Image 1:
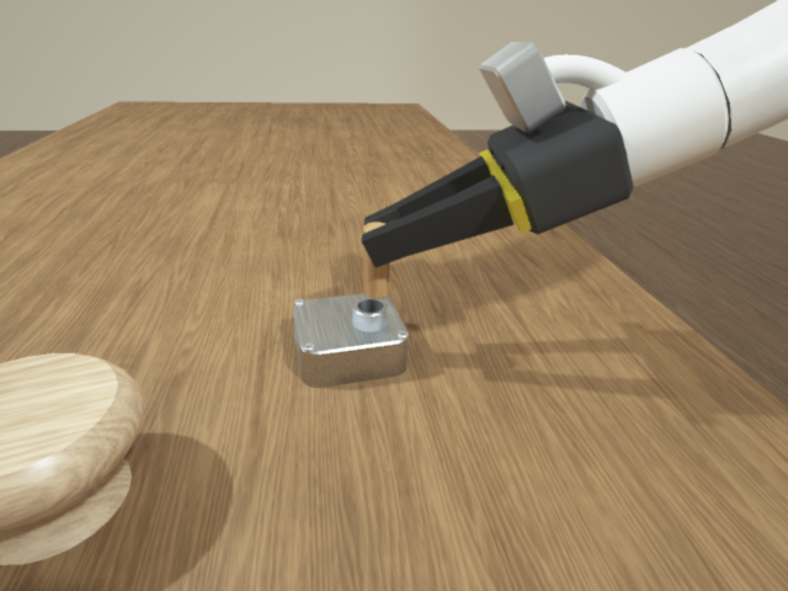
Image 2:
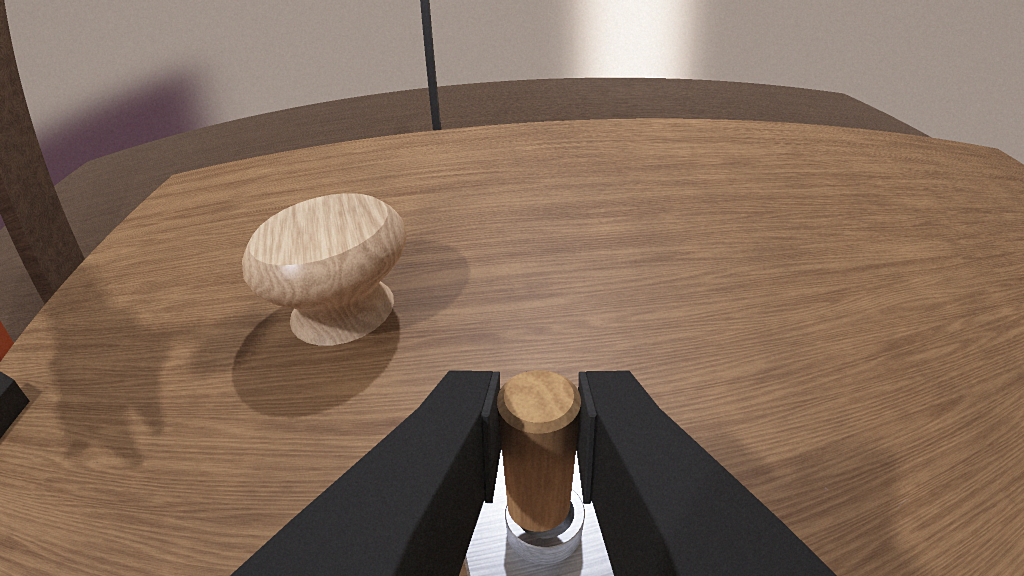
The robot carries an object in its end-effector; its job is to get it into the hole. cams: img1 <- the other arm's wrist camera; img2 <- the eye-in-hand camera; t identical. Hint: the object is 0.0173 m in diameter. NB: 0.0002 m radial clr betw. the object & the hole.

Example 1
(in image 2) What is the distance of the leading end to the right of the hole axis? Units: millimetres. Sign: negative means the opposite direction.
-1.9

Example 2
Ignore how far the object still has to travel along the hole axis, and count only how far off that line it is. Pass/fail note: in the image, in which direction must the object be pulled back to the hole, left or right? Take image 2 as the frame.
Right

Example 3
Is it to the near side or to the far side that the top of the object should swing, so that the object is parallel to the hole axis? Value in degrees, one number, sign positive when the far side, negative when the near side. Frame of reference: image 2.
0

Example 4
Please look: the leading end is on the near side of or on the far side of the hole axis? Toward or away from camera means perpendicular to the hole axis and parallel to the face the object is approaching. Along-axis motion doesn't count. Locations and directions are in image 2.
Near side

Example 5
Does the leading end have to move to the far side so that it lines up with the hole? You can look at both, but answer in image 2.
Yes

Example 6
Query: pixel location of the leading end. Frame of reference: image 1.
(376, 293)

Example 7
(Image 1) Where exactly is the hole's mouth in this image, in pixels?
(370, 305)

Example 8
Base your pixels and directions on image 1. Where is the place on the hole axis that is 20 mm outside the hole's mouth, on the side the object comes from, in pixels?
(370, 280)

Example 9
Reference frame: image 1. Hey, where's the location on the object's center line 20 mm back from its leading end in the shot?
(376, 266)

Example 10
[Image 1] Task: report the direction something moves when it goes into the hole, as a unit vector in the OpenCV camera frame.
[-0.03, 0.87, 0.50]

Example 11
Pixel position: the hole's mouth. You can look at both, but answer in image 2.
(545, 512)

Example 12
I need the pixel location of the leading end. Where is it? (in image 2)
(538, 506)

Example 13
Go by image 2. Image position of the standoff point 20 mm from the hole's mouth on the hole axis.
(546, 478)

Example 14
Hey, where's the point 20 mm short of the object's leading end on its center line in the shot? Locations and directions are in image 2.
(538, 469)

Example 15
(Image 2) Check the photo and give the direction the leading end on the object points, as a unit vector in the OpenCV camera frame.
[0.04, 0.81, 0.59]

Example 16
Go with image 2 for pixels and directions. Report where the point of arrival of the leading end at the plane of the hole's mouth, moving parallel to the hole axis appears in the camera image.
(538, 523)

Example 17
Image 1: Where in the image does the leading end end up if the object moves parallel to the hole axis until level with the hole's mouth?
(375, 307)

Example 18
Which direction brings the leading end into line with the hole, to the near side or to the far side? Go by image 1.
Far side

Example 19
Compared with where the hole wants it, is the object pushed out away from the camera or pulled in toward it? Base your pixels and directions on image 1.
Pulled in
